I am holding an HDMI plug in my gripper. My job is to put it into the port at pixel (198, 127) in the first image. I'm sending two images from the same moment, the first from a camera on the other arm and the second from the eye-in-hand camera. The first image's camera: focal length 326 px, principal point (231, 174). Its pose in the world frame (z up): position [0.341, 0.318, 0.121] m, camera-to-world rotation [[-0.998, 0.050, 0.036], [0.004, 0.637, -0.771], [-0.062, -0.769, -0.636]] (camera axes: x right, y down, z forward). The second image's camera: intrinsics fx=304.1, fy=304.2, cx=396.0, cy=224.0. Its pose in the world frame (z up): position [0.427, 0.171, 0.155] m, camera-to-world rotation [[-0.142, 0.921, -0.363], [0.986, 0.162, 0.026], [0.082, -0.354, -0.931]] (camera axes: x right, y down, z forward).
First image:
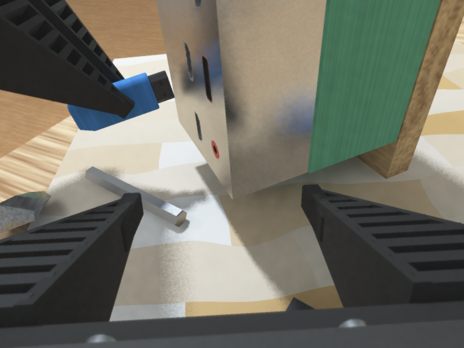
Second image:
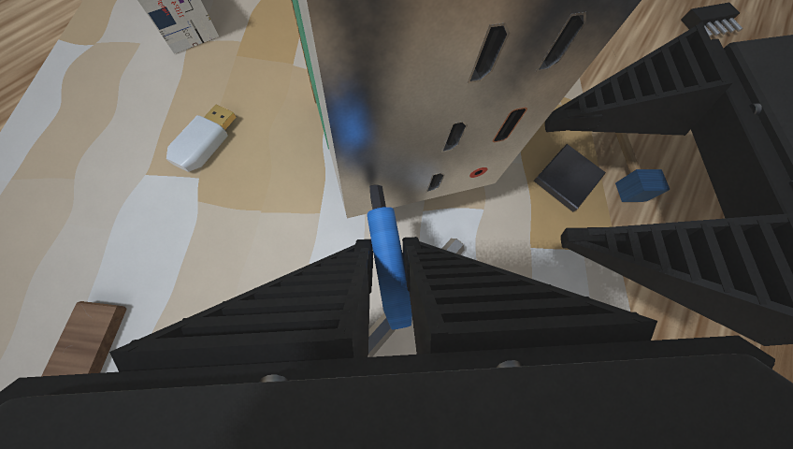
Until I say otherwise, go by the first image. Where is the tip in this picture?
(170, 84)
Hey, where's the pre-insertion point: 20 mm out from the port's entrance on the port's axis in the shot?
(157, 140)
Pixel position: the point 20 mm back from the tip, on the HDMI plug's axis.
(131, 98)
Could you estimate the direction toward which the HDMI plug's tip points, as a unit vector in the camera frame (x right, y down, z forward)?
[0.92, -0.36, 0.14]
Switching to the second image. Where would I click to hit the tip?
(375, 190)
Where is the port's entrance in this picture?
(435, 182)
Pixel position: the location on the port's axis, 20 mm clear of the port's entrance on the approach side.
(451, 224)
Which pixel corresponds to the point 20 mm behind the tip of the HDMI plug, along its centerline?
(385, 243)
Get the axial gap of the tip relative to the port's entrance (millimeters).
3.5
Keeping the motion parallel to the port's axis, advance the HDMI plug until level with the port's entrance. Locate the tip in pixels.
(373, 182)
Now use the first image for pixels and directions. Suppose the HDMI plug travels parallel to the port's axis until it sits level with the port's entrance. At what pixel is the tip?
(177, 83)
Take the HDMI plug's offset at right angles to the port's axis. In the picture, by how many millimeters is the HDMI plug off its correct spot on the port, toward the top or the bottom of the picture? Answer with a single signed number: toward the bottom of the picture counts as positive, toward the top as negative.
-23.0 mm
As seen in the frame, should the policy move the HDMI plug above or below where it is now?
Below
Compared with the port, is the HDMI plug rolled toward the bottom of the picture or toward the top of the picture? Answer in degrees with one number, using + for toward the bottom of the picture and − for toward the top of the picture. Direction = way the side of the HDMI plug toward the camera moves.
-3.2
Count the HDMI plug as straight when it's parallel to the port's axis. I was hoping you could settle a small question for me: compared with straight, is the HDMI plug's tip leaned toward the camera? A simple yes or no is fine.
Yes
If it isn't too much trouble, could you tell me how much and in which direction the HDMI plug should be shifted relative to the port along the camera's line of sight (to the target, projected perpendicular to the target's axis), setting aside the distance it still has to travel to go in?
18.9 mm toward the camera
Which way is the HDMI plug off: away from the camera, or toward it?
away
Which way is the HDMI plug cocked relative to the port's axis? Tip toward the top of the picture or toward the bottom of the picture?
up
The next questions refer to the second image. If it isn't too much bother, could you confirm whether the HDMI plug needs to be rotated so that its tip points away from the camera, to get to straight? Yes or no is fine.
Yes
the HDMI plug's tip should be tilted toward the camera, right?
no
